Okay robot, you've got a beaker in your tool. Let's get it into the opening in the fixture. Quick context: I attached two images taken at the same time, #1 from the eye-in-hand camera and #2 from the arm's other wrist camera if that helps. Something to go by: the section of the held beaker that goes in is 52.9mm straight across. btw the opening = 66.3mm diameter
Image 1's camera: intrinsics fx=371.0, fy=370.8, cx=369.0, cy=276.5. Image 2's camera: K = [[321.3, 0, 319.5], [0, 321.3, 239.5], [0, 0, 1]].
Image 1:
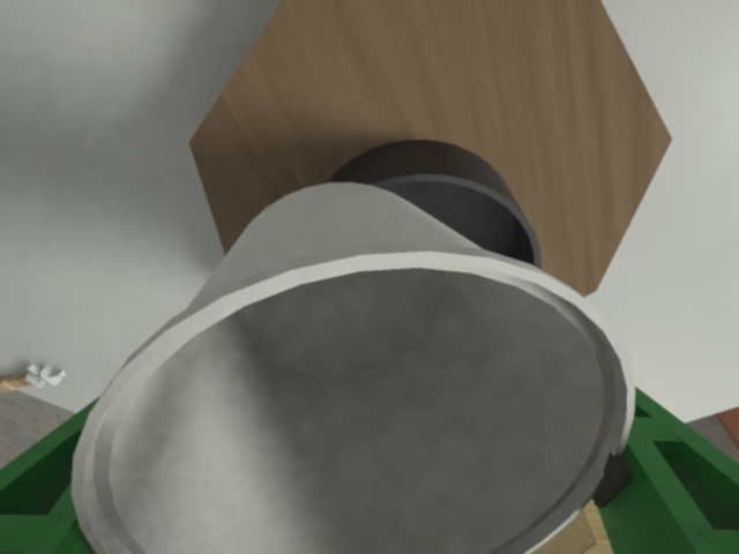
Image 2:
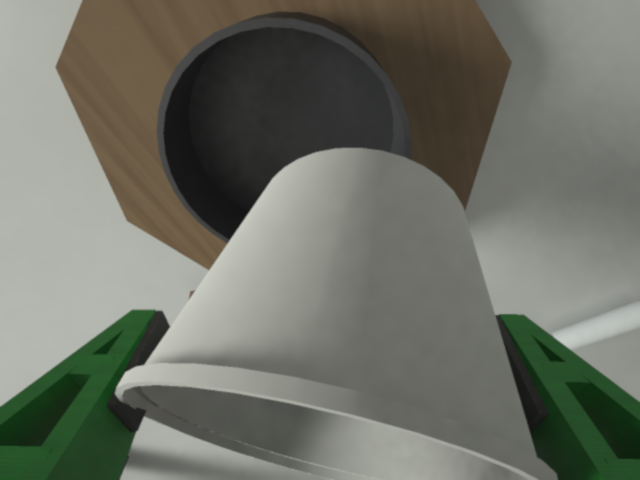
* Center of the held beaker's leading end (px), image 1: (342, 292)
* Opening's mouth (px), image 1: (416, 287)
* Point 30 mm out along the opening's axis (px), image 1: (426, 372)
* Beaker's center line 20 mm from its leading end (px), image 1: (352, 344)
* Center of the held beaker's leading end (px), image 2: (357, 235)
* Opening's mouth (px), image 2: (285, 167)
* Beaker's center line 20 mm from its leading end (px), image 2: (346, 301)
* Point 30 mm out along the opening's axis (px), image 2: (270, 231)
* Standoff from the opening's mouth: 15.8 mm
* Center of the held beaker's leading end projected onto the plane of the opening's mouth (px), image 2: (353, 203)
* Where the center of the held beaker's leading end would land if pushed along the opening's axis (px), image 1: (346, 254)
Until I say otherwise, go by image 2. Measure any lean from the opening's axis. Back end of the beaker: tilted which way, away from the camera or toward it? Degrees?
Away from the camera, 12°
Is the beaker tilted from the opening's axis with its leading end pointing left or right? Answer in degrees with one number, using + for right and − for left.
10
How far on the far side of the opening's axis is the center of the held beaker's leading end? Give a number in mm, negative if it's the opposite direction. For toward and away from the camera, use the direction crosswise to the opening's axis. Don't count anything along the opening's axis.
11.0
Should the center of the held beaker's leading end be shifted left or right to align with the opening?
Left
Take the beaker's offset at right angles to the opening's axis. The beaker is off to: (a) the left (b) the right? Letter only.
b
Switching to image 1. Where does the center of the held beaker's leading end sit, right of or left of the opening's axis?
Left
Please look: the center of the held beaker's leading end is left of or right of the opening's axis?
Left
